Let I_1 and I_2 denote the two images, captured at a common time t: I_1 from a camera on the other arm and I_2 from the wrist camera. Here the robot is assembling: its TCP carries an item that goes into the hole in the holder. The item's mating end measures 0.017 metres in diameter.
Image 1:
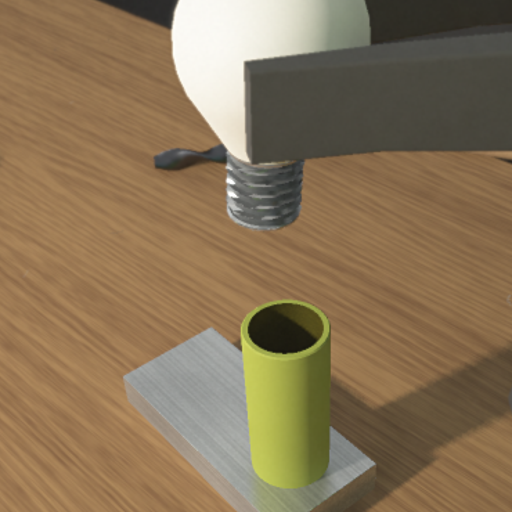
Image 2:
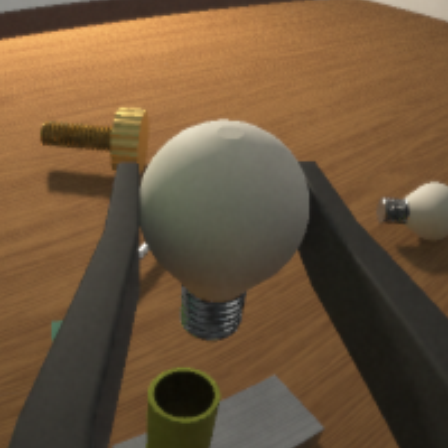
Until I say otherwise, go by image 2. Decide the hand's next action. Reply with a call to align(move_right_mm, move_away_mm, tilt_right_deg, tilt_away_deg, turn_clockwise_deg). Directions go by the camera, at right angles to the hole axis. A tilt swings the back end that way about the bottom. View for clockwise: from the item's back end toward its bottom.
align(-4.7, -3.8, 0, 5, 0)

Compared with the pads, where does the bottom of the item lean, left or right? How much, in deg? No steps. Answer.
right, 1 degree

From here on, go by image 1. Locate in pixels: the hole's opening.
[285, 327]

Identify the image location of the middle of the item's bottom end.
[263, 211]

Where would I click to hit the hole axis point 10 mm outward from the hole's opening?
[284, 296]

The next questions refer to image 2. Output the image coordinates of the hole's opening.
[184, 393]

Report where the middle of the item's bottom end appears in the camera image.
[210, 318]

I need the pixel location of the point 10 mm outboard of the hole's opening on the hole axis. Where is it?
[186, 374]

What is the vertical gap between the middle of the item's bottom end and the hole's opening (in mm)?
31.0 mm

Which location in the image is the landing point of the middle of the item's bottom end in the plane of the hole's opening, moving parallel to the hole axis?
[201, 385]

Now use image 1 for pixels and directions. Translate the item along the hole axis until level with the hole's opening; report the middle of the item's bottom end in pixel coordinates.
[268, 316]

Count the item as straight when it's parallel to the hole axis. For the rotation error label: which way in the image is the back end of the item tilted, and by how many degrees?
Right, 5°

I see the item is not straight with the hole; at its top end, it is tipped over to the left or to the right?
It is tipped to the right.
